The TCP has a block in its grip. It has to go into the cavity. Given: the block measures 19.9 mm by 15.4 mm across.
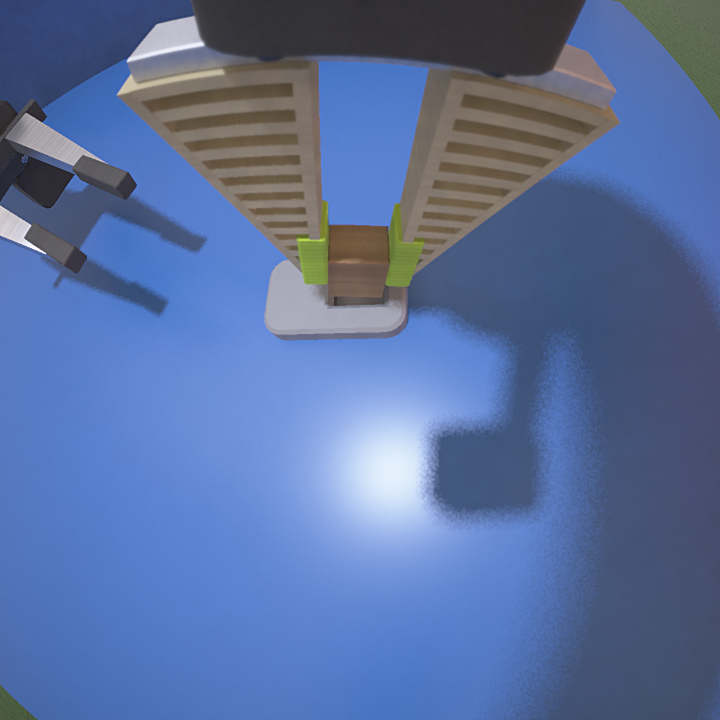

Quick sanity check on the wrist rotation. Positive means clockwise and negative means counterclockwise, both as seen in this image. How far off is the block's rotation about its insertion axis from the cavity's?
-2°
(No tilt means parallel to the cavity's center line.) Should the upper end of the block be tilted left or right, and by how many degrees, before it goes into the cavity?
Left, 12 degrees
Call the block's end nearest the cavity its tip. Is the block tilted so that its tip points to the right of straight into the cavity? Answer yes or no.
no
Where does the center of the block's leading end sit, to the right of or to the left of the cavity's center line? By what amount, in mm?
0.3 mm left
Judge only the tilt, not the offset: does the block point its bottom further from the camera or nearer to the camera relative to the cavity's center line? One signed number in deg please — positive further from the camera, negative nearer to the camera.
5
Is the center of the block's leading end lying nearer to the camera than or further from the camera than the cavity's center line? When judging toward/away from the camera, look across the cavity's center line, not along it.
Nearer
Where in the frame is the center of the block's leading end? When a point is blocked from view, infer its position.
(355, 279)
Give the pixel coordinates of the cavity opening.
(358, 285)
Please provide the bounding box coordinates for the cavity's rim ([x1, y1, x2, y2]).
[332, 266, 384, 304]
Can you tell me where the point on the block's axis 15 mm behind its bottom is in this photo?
(357, 259)
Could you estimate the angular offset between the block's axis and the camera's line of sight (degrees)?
28
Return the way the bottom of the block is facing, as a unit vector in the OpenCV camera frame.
[-0.06, 0.27, 0.96]
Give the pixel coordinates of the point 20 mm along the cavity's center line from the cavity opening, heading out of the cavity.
(348, 259)
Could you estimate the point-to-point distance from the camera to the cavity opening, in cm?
15.5 cm
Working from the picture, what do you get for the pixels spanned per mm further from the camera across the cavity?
2.2
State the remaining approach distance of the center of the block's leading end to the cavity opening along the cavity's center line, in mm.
6.5 mm
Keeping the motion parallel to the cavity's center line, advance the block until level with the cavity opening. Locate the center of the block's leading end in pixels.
(358, 287)
